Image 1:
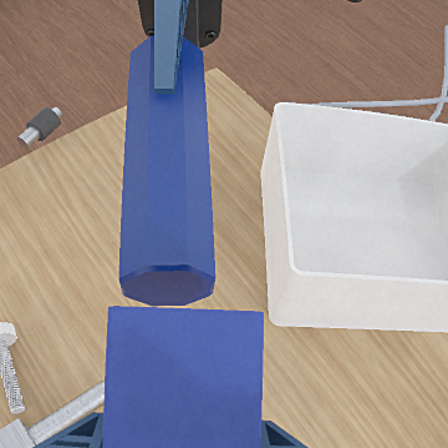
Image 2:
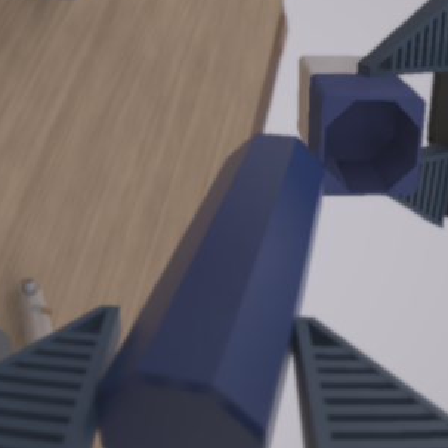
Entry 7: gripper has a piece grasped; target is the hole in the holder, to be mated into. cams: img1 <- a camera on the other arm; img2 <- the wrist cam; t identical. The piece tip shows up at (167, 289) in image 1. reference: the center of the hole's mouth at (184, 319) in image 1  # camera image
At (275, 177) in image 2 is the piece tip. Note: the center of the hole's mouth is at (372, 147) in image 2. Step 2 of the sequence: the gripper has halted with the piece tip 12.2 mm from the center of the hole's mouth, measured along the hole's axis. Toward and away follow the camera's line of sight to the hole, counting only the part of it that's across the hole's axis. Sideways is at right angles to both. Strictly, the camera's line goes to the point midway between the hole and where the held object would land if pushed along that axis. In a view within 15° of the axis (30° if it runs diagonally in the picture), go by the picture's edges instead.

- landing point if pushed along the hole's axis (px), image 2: (272, 161)
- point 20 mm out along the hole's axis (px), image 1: (187, 233)
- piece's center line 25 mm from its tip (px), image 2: (260, 221)
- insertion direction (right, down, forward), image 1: [-0.03, 0.99, -0.11]

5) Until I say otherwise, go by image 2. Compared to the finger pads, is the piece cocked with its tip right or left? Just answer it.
right
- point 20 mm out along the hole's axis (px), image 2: (388, 173)
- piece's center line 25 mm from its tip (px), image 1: (167, 214)

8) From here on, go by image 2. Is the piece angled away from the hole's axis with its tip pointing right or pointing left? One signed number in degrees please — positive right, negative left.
13

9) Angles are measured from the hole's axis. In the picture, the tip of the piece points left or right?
right
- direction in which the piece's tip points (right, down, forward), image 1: [0.01, 0.95, -0.32]

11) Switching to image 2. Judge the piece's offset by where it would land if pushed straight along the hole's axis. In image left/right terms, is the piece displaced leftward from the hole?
Yes
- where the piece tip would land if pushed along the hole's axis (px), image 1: (165, 333)

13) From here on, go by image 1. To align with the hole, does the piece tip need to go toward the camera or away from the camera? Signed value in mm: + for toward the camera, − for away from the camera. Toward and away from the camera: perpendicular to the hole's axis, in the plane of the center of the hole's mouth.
29.4

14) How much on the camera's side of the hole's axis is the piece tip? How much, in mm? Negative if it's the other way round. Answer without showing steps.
-29.4
